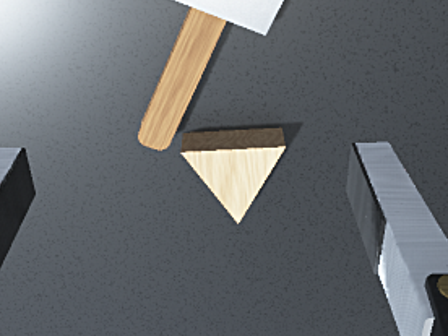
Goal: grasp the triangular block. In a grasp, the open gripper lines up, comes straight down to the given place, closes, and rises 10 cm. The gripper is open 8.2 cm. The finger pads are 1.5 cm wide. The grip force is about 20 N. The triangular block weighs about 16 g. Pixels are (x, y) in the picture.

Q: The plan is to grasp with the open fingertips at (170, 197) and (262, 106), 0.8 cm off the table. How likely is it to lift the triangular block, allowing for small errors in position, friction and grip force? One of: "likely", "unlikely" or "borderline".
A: borderline
